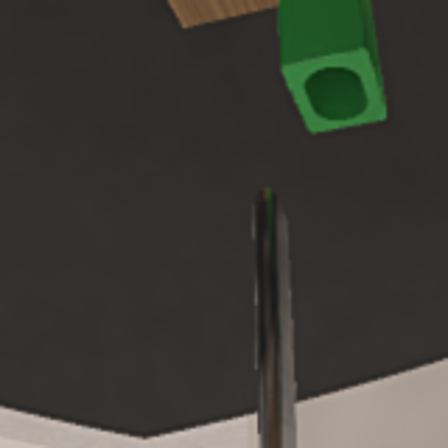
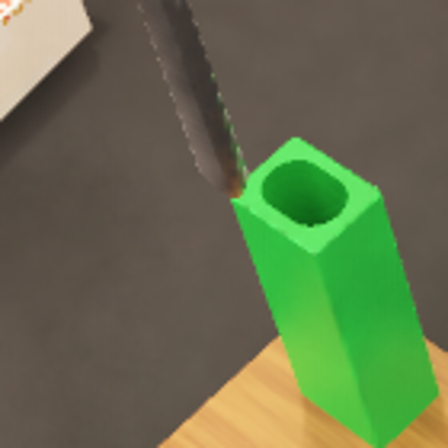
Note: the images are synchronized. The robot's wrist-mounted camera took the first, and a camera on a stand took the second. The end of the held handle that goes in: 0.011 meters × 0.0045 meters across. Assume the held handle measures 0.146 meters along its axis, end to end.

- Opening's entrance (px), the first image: (336, 94)
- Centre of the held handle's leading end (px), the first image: (269, 197)
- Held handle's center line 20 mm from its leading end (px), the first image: (273, 289)
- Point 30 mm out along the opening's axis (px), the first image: (348, 226)
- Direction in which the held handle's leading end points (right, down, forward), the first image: [-0.02, -0.80, 0.60]
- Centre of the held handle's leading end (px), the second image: (229, 188)
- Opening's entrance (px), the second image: (304, 192)
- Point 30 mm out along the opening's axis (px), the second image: (267, 79)
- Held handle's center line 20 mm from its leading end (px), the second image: (200, 105)
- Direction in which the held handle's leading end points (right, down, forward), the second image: [0.17, 0.79, 0.58]
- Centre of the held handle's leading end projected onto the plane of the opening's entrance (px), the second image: (254, 258)
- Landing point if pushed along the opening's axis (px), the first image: (268, 119)
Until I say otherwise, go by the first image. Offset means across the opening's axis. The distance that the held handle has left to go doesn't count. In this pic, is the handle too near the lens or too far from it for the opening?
Too far
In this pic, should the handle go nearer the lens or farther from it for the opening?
Nearer
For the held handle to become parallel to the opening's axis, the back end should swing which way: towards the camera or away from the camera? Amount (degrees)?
3 degrees away
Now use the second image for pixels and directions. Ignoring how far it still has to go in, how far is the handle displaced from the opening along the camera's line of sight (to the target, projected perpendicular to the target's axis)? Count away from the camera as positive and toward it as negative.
-10.4 mm
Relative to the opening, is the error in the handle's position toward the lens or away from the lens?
Toward the lens
